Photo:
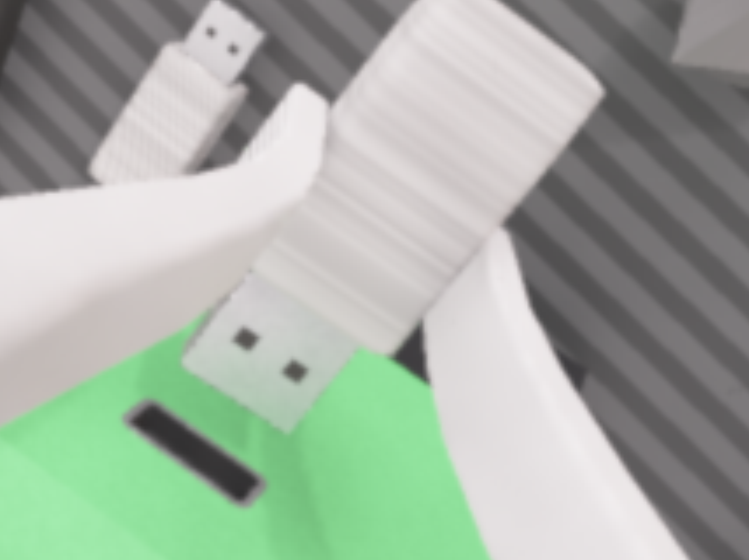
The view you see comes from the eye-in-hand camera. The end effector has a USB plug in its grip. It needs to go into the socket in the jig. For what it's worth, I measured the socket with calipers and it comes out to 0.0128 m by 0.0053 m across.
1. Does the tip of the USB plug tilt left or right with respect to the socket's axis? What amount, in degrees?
7 degrees left

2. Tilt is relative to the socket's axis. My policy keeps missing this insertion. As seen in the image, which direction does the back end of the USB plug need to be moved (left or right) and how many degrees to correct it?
Left, 7 degrees

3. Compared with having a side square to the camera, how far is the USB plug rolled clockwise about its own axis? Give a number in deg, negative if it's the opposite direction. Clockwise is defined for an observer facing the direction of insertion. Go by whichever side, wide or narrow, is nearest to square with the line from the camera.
-14

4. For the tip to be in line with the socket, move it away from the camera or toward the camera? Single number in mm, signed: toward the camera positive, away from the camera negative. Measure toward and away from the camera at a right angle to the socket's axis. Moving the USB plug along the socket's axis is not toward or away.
-0.6

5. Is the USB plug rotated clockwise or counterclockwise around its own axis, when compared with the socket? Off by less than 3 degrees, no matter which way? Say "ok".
counterclockwise

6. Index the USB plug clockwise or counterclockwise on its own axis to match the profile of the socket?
clockwise

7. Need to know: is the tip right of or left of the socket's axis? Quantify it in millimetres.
0.3 mm right
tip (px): [235, 389]
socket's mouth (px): [195, 451]
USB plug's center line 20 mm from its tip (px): [368, 223]
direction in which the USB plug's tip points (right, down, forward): [-0.60, 0.77, 0.22]
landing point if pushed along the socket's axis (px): [195, 456]
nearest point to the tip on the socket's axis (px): [234, 385]
